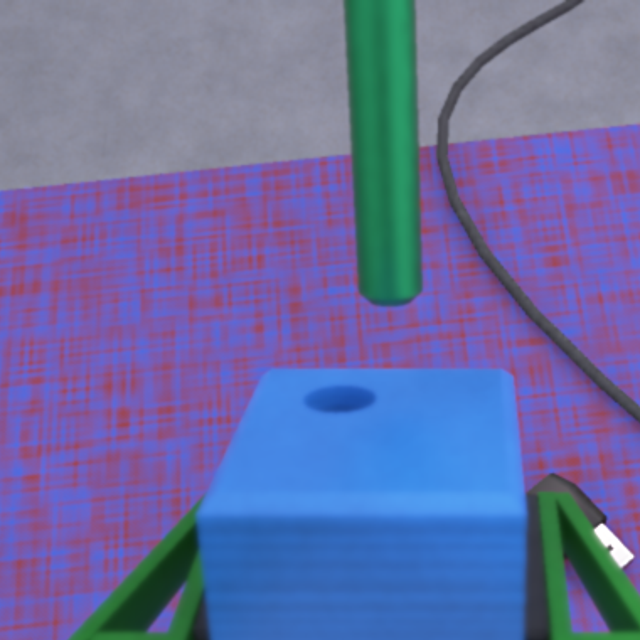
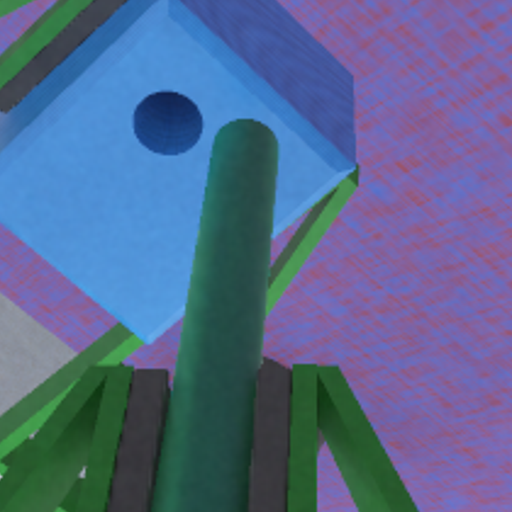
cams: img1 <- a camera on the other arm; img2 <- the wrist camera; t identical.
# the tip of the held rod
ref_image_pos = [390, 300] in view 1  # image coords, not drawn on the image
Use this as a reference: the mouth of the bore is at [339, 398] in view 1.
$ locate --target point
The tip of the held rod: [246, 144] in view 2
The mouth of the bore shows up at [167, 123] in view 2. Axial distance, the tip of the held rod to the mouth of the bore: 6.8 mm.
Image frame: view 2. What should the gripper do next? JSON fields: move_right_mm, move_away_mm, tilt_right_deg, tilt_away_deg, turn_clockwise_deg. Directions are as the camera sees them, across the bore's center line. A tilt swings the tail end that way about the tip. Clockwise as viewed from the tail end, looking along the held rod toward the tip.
{"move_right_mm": -6.8, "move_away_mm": 2.4, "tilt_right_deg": 1, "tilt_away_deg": 0, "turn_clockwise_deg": 0}
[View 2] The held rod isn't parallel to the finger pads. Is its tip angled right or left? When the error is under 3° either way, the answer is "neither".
neither
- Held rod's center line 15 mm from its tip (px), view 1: [384, 121]
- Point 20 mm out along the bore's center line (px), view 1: [327, 157]
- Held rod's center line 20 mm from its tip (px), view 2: [231, 262]
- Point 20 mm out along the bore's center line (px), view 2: [145, 232]
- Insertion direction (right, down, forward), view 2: [0.02, -0.51, 0.86]
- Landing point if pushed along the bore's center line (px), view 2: [249, 111]
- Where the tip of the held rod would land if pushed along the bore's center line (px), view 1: [393, 373]
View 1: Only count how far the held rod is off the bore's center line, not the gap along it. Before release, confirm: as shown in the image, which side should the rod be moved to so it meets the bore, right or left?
Left
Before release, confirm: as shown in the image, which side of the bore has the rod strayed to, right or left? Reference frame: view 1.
Right
